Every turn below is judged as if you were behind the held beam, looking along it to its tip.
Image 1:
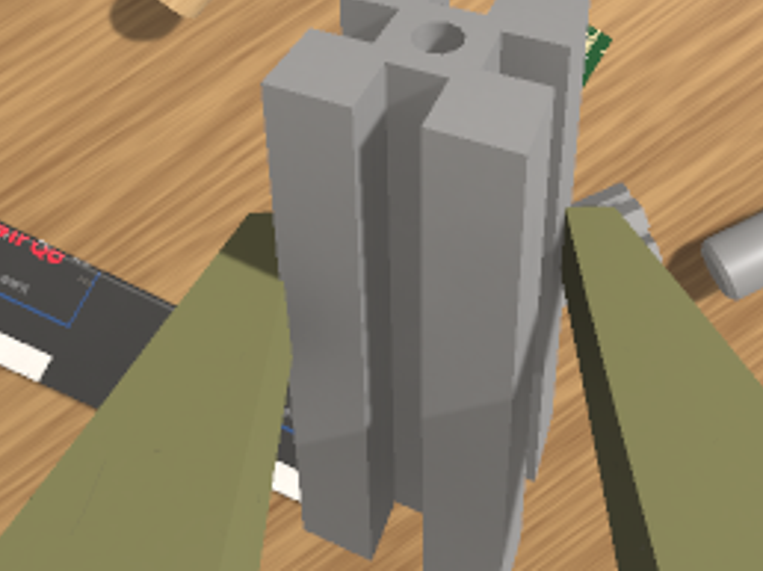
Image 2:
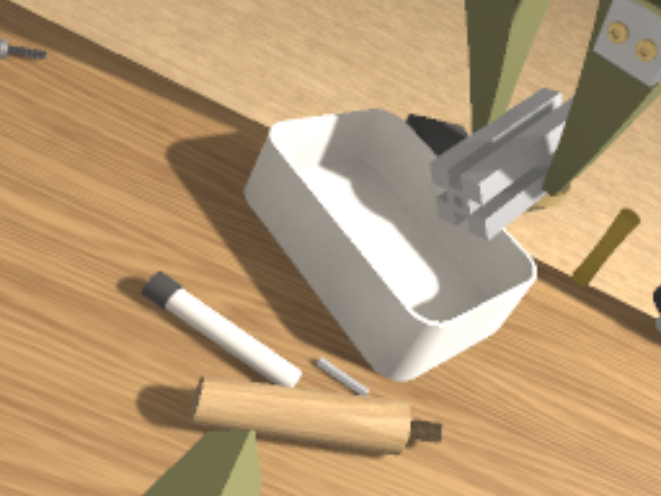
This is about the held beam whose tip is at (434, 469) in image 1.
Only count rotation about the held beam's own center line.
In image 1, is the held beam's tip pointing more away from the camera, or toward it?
away
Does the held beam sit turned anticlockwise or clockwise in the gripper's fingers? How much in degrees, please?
clockwise, 22°
